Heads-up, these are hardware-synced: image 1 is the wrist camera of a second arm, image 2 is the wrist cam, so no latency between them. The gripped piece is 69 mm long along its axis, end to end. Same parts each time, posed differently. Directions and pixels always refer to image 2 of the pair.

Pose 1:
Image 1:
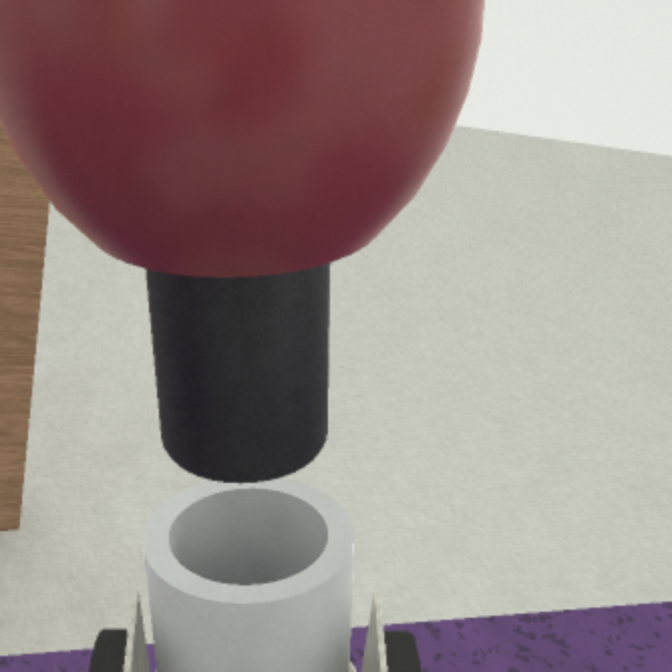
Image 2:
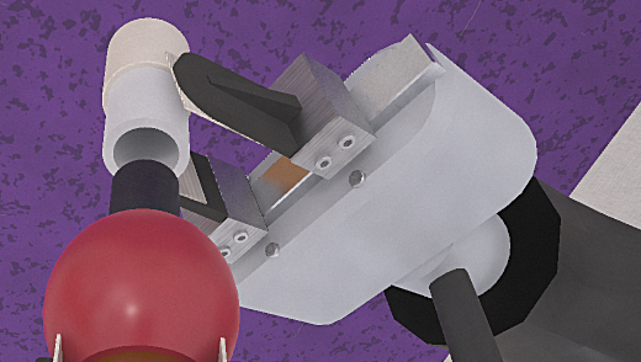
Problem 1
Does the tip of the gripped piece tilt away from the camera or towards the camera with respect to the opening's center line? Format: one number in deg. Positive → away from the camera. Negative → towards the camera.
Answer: 0
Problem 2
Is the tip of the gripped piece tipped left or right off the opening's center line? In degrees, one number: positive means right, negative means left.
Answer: 0
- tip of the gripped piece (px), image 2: (145, 184)
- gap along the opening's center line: 10.8 mm

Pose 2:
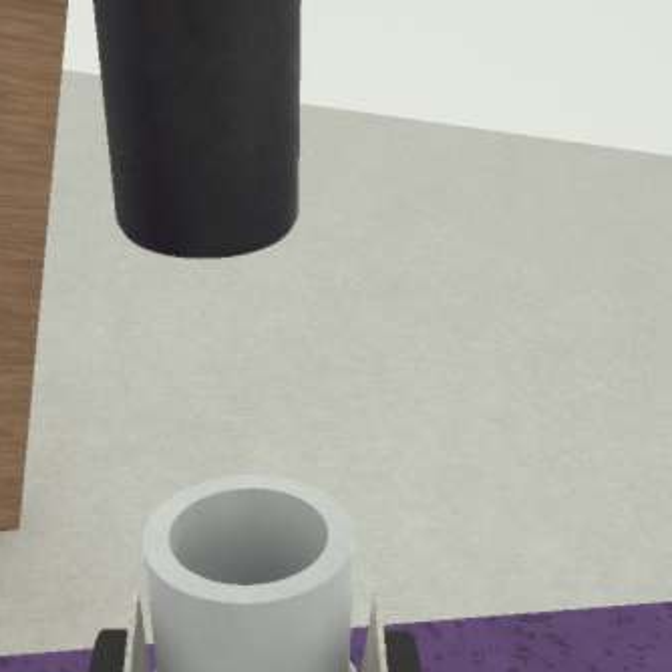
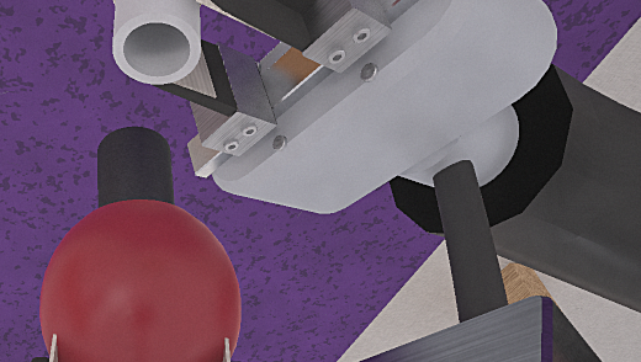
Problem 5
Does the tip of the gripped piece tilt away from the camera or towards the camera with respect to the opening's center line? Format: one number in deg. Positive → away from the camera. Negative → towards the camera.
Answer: -2
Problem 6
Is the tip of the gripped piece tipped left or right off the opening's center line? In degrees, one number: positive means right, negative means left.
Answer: -4
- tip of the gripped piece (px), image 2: (133, 149)
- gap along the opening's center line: 29.9 mm

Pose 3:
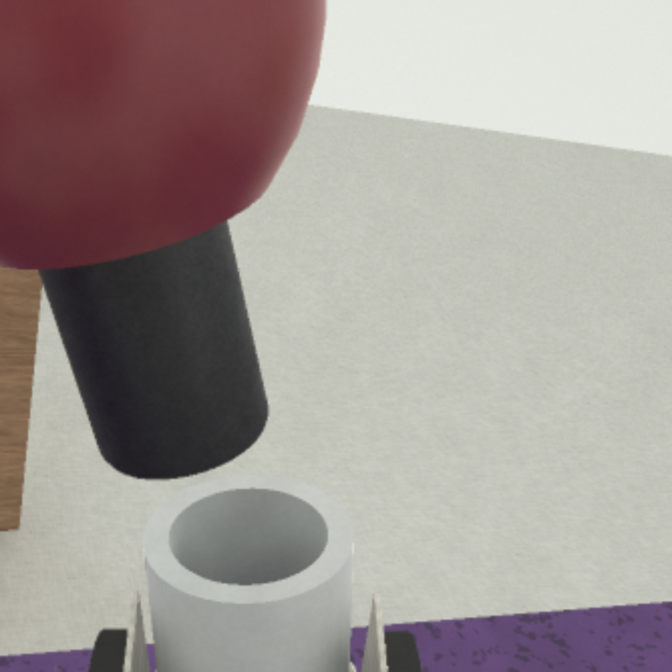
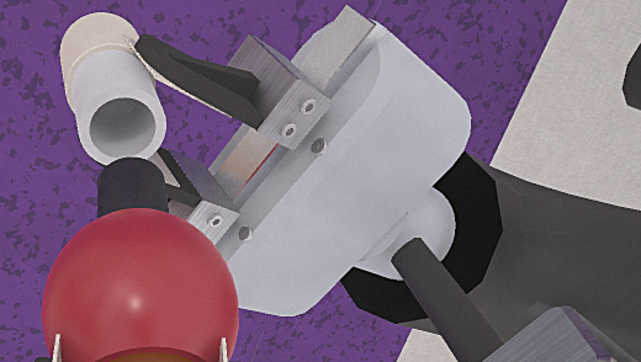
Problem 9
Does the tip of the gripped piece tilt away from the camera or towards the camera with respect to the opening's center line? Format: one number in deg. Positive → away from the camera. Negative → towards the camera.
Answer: -7
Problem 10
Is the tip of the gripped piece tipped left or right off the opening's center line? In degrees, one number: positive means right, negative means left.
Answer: 7
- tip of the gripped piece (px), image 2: (131, 182)
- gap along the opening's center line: 13.5 mm
